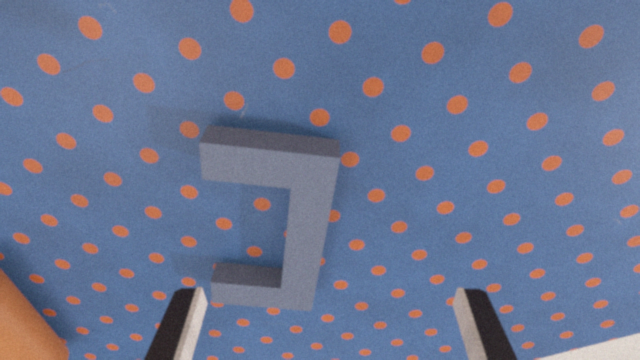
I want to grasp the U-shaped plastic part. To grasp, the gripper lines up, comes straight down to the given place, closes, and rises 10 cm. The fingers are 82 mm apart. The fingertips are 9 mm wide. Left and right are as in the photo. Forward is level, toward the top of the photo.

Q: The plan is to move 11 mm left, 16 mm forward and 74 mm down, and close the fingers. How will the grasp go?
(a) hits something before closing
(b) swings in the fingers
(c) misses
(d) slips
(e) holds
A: a
